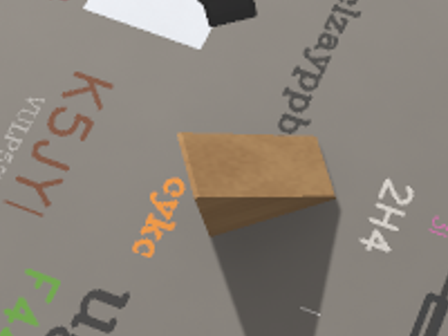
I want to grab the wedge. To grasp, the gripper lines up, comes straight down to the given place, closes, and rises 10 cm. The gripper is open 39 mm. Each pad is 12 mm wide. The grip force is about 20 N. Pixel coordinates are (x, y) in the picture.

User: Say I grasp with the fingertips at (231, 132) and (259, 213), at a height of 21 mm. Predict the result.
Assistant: It's held firmly, and lifts cleanly.
